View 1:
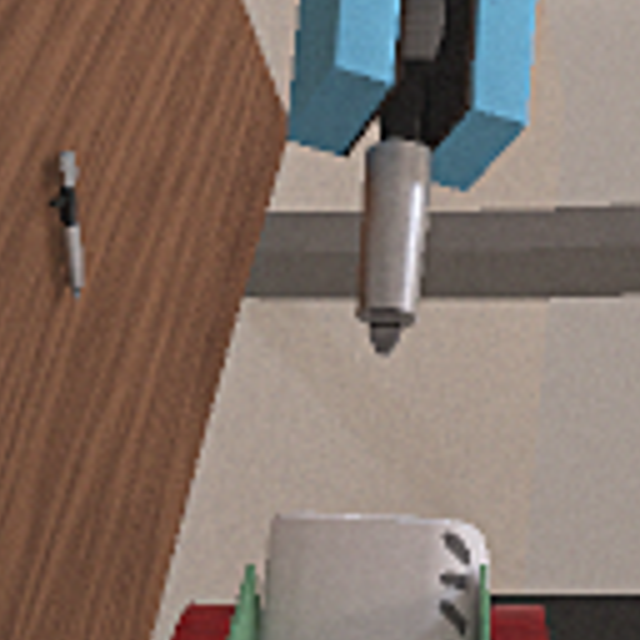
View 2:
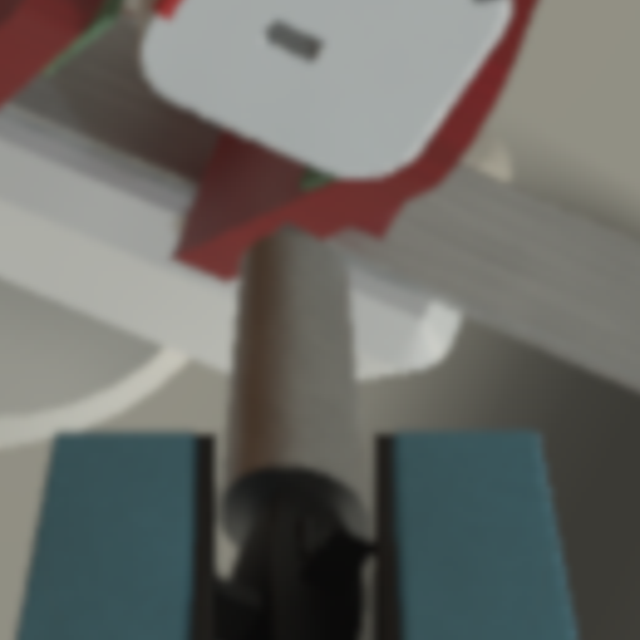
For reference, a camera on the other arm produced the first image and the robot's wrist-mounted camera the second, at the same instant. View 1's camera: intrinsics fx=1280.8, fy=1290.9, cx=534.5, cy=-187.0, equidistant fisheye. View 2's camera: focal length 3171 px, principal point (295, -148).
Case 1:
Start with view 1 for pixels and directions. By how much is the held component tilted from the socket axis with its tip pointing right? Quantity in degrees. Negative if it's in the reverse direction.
0

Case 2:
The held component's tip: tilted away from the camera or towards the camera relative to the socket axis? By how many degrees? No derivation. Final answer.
0°

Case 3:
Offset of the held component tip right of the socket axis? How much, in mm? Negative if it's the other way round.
0.0

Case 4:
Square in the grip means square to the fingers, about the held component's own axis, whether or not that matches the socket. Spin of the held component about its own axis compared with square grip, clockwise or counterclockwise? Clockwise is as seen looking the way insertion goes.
clockwise
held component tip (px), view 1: (383, 353)
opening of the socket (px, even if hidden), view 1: (368, 536)
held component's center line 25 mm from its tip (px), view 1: (398, 166)
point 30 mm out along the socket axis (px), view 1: (388, 288)
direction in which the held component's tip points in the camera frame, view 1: [-0.01, 0.67, -0.74]
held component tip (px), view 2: (294, 230)
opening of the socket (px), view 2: (293, 41)
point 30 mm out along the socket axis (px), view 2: (295, 313)
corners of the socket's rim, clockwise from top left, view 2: (273, 18), (325, 42), (312, 63), (260, 39)
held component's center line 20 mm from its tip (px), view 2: (294, 440)
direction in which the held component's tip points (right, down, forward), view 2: [0.00, -0.49, 0.87]
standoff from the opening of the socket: 21.6 mm
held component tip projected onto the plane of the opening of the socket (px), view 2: (292, 41)
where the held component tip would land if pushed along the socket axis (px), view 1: (368, 536)

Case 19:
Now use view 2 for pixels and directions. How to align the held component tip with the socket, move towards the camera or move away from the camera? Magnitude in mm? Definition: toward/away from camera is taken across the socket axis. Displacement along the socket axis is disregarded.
0.0 mm

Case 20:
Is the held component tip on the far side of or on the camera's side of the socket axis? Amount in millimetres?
0.0 mm
